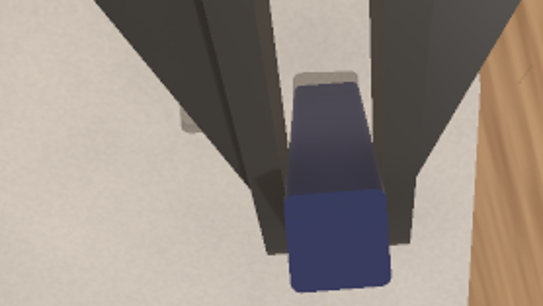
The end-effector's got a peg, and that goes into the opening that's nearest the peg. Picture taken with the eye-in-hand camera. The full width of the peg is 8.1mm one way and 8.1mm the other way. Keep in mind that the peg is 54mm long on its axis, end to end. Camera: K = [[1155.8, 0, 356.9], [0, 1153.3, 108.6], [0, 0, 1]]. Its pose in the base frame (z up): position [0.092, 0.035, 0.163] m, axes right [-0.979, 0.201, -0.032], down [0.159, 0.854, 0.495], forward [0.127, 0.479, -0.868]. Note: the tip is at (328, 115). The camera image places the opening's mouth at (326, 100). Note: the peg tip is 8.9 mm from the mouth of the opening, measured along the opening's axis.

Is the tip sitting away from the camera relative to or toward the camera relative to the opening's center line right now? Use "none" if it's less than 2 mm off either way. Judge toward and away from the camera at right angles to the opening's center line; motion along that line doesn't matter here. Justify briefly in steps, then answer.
Tip at (328, 115), opening at (326, 100)
Gap along the axis ≈ 8.9 mm
Pushed straight in, it lands at (325, 81)
Its miss has a component of 18.7 px toward the camera
Scale that way ≈ 6.59 px/mm
Offset = 18.7 / 6.59 = 2.8 mm
So: toward
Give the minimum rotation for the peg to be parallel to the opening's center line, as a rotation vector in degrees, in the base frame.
[-19, 3, -2]
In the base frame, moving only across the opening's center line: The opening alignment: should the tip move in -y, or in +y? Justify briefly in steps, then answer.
Move right ≈ -0.1 mm, along [-0.98, 0.15, -0.09]
Move away from the camera ≈ 2.8 mm, along [0.15, 0.99, 0.00]
y: -0.1 × 0.15 + 2.8 × 0.99 = 2.8 mm
So: +y
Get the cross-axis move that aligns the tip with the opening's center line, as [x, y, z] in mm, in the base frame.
[0.6, 2.8, 0.0]
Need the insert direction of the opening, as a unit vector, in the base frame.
[0.09, -0.02, -1.00]
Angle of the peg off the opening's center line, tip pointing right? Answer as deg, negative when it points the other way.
0
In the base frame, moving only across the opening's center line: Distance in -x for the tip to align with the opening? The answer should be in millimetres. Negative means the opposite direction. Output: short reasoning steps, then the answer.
Move right ≈ -0.1 mm, along [-0.98, 0.15, -0.09]
Move away from the camera ≈ 2.8 mm, along [0.15, 0.99, 0.00]
x: -0.1 × -0.98 + 2.8 × 0.15 = 0.5 mm
So: -0.5
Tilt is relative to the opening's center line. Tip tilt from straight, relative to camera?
19° away from the camera.
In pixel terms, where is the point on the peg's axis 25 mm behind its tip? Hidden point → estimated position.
(331, 160)
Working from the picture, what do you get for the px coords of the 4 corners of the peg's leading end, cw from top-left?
(293, 86), (358, 81), (363, 144), (298, 149)
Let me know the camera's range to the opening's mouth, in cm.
15.4 cm
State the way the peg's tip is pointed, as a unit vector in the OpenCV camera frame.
[-0.04, -0.18, 0.98]
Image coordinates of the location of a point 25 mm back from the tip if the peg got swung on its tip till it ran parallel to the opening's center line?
(337, 232)
